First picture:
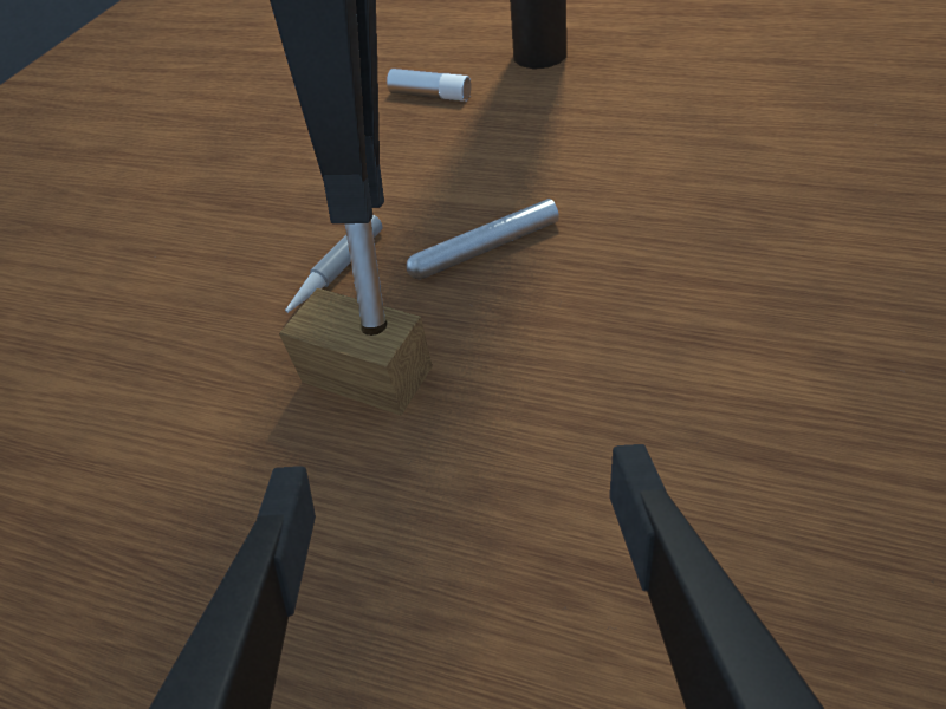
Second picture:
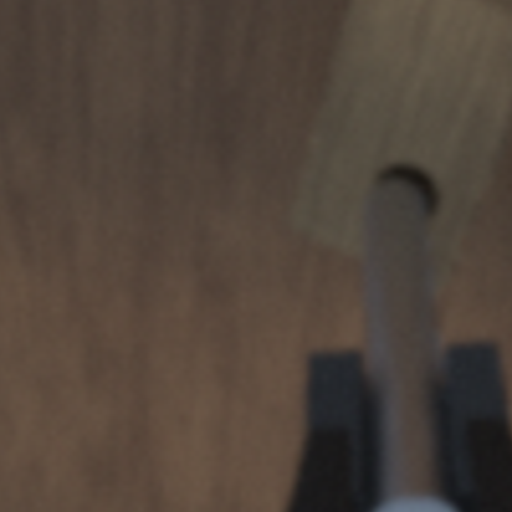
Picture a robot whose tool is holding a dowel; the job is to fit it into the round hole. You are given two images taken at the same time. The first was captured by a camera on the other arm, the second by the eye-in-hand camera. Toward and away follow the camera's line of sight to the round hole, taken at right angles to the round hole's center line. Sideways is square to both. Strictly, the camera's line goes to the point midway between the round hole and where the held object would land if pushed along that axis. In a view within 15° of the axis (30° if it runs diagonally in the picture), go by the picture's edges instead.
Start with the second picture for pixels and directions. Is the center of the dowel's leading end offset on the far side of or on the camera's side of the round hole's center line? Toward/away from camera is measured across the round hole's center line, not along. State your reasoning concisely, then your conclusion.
The second picture: tip at [394, 206], round hole at [406, 194]
The first picture: tip at [373, 321], round hole at [373, 324]
Let g be the gap along the axis, d the offset away from the second picture's camera, and s the offset to the right in the second picture
s ≈ -0.7 mm
In the second picture it looks 3.2 mm out along the axis: 0.55 g + 0.83 d = 3.2
In the first picture it looks 1.6 mm out along the axis: 0.71 g - 0.56 d + 0.42 s = 1.6
Solving: g = 3.7 mm, d = 1.4 mm
So: far side
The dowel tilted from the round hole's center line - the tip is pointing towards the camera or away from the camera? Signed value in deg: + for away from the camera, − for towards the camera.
9
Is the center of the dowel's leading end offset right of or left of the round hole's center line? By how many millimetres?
0.7 mm left
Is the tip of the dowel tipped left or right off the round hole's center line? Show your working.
Tip at [394, 206]
50 mm back along its center line: [404, 371]
If it were straight, that would be at [298, 365]
The difference has a component of 93.3 px right
At about 6.64 px/mm, that's 93.3 / 6.64 = 14.1 mm
Its rear end leans asin(14.1 / 50) = 16° that way, so its tip points left
So: left
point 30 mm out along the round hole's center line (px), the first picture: [359, 279]
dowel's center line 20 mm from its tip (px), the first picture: [367, 282]
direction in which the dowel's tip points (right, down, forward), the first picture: [0.06, 0.86, 0.51]
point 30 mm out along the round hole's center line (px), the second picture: [355, 279]
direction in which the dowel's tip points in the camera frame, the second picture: [-0.05, -0.47, 0.88]
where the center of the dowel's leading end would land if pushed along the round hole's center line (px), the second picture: [399, 197]
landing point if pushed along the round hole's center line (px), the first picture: [374, 326]
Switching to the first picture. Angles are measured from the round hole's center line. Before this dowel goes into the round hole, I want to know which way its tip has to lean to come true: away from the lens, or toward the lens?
Away from the lens
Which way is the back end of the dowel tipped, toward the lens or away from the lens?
Away from the lens
